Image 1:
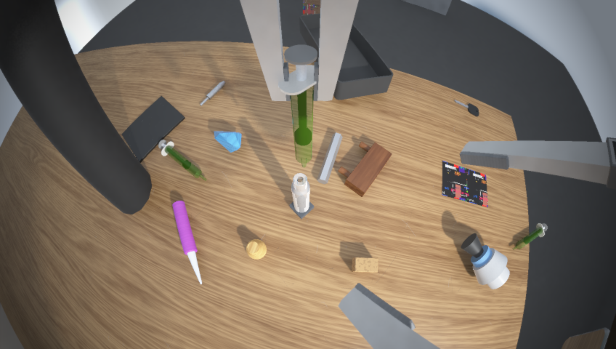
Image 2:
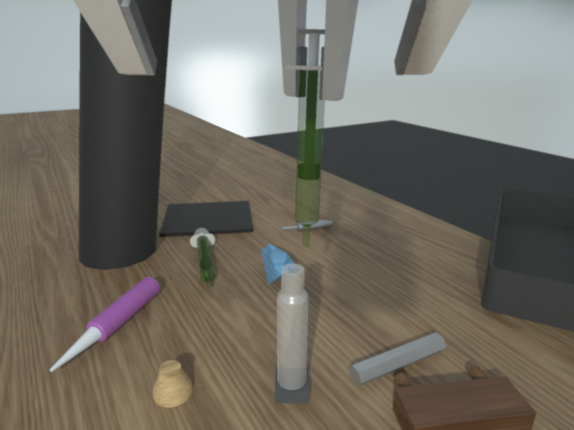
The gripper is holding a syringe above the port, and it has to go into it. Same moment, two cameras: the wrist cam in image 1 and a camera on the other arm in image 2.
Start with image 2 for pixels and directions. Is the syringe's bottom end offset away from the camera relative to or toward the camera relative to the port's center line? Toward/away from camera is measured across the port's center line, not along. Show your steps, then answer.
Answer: Image 2: tip at x=305, y=245, port at x=292, y=268
Image 1: tip at x=304, y=165, port at x=300, y=179
Let g be the gap along the axis, d the offset away from image 2's camera, and s the offset to the right in image 2
s ≈ 6.7 mm
In image 2 it looks 12.0 mm out along the axis: 0.87 g + 0.49 d - 0.01 s = 12.0
In image 1 it looks 3.8 mm across the axis (right is positive): -0.61 d + 0.79 s = 3.8
Solving: g = 12.5 mm, d = 2.4 mm
Answer: Away
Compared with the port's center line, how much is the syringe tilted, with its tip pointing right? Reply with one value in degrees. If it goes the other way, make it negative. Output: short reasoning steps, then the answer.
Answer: Tip at x=305, y=245
50 mm back along its center line: x=309, y=152
If it were straight, that would be at x=307, y=153
The difference has a component of 1.7 px right
At about 2.07 px/mm, that's 1.7 / 2.07 = 0.8 mm
Its top leans asin(0.8 / 50) = 1° that way, so its tip points left
Answer: -1
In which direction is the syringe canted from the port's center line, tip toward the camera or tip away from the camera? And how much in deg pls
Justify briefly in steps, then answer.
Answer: Tip at x=305, y=245
50 mm back along its center line: x=309, y=152
If it were straight, that would be at x=307, y=153
The difference has a component of 0.8 px away from the camera
At about 0.51 px/mm, that's 0.8 / 0.51 = 1.6 mm
Its top leans asin(1.6 / 50) = 2° that way, so its tip points toward the camera
Answer: Toward, 2 deg
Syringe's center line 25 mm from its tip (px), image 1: x=303, y=149
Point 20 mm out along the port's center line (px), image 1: x=299, y=168
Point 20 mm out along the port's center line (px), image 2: x=293, y=234
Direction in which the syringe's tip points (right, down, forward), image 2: [-0.02, 0.94, 0.35]
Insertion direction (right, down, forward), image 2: [0.00, 0.92, 0.38]
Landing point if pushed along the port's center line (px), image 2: x=305, y=266
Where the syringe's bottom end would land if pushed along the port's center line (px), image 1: x=304, y=172
